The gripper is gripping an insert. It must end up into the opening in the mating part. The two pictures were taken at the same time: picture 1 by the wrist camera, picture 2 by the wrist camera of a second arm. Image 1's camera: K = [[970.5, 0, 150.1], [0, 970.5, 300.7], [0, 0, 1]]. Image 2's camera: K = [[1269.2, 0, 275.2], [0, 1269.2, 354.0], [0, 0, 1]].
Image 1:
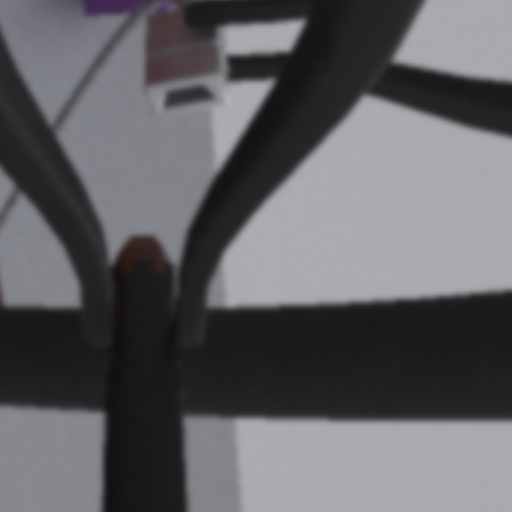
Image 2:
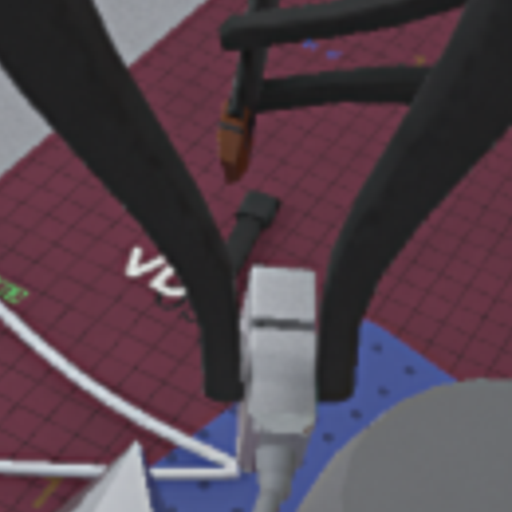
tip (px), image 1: (142, 239)
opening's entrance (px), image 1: (186, 96)
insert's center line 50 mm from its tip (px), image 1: (144, 464)
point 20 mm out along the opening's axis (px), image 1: (186, 170)
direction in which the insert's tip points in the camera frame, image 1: [-0.01, -0.71, 0.70]
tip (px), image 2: (230, 172)
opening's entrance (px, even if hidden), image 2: (276, 298)
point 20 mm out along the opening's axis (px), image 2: (277, 184)
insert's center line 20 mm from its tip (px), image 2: (249, 74)
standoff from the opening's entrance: 29.6 mm
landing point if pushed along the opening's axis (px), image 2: (225, 332)
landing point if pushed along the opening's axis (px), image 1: (145, 128)
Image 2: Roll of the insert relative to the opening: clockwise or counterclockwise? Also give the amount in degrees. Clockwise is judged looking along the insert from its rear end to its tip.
clockwise, 16°
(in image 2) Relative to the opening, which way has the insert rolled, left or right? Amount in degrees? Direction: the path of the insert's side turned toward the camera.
left, 16°
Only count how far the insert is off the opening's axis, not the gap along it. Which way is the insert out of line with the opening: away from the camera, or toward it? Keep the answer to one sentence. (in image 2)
It is out of line away from the camera.
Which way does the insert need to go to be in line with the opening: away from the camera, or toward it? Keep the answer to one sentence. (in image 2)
It needs to go toward the camera.
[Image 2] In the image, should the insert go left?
No
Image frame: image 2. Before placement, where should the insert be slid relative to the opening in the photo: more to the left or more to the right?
It should be slid more to the right.
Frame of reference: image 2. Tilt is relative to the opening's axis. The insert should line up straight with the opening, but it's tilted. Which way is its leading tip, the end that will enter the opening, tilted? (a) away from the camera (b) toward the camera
a
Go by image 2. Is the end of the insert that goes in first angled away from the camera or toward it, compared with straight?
away
